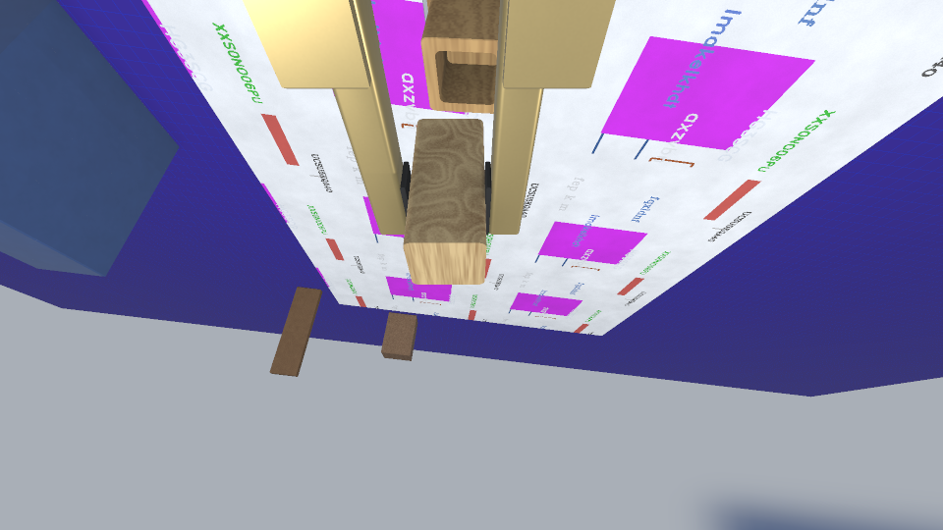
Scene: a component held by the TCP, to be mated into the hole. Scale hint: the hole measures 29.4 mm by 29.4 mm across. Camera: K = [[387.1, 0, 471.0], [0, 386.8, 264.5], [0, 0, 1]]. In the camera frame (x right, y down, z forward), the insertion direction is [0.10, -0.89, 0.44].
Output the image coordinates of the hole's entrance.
(466,79)

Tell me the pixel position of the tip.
(451,145)

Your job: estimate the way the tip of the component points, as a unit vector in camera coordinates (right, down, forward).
[0.00, -0.85, 0.53]

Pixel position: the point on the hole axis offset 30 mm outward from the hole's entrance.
(460,123)

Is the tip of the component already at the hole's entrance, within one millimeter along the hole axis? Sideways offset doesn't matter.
no

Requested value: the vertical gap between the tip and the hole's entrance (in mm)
42.6

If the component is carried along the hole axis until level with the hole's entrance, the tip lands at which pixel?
(461,81)

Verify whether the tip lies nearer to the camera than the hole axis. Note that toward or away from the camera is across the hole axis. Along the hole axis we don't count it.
no

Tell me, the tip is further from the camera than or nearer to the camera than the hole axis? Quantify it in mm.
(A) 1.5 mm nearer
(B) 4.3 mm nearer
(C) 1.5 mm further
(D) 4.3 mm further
C

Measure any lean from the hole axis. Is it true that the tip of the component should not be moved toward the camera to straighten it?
No

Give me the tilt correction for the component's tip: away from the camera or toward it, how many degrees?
Toward the camera, 7°
